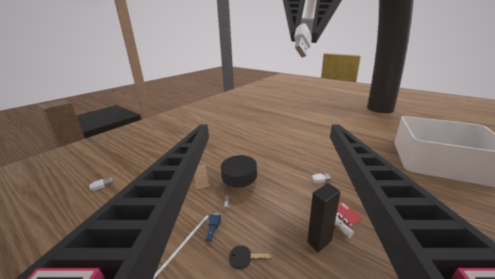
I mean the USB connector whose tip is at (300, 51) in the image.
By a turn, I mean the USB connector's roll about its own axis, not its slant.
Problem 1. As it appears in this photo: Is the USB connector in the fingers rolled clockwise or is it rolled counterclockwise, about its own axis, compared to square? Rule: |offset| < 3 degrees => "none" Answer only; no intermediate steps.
counterclockwise
